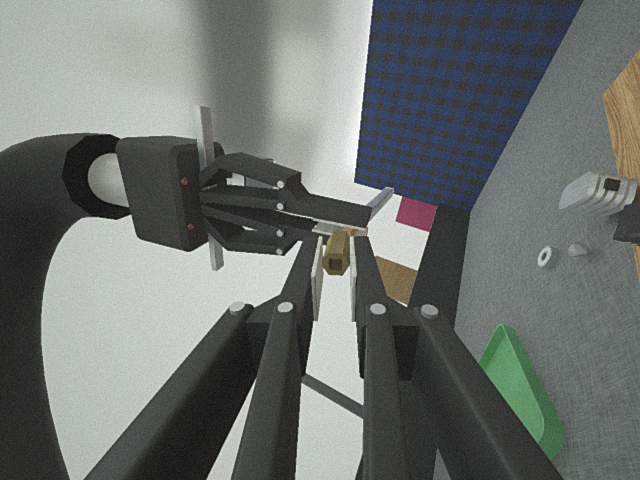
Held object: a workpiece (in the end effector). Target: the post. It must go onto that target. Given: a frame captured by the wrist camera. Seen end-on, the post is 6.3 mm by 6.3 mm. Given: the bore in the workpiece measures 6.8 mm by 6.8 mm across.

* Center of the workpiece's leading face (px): (339, 240)
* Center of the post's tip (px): (345, 234)
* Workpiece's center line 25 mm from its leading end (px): (336, 260)
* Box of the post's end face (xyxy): [340, 228, 351, 240]
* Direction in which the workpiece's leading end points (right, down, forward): [0.12, -0.39, 0.91]
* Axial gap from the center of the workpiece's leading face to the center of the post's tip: 9.9 mm
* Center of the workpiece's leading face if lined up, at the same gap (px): (339, 240)
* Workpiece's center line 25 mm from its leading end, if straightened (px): (322, 257)
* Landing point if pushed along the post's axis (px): (345, 234)

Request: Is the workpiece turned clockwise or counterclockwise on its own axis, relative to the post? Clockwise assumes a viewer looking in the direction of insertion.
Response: Counterclockwise

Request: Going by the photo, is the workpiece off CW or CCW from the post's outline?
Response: It's off 8.1° CCW.

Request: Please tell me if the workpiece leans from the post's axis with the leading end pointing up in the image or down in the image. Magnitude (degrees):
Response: Up, 1.2 degrees

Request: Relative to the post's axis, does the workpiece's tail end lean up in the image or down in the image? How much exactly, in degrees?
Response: Down, 1.2 degrees

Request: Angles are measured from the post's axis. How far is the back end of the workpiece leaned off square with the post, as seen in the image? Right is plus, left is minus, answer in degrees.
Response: 17.4°

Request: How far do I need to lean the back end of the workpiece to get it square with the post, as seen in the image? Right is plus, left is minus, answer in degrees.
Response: -17.4°
